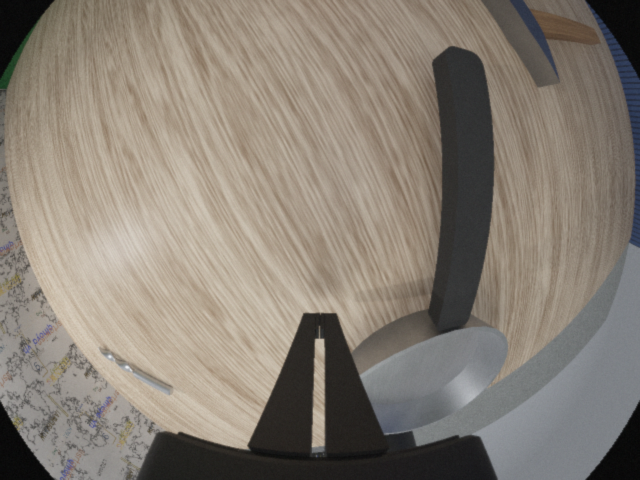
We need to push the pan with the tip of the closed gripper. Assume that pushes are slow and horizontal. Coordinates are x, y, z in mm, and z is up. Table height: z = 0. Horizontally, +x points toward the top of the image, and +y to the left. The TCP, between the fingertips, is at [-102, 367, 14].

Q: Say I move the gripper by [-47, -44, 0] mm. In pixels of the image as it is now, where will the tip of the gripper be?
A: [383, 365]

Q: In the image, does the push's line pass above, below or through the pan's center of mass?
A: Below it

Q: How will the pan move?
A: It slides, and turns counterclockwise by about 10° (seen from above).

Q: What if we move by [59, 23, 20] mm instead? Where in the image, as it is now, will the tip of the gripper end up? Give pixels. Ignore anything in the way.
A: [258, 223]

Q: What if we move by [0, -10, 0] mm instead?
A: [338, 317]

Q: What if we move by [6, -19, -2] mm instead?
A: [354, 305]

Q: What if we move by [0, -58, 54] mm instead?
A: [456, 383]

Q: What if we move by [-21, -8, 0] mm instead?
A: [333, 342]
